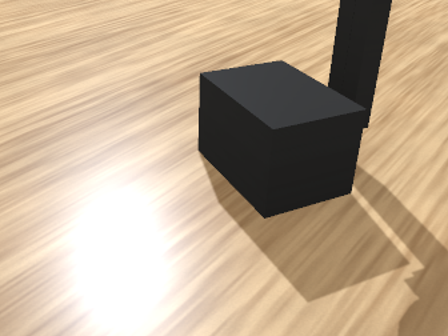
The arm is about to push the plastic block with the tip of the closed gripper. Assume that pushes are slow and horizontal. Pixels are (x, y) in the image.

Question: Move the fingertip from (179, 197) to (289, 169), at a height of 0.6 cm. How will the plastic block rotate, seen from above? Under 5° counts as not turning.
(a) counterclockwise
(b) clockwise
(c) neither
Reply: a
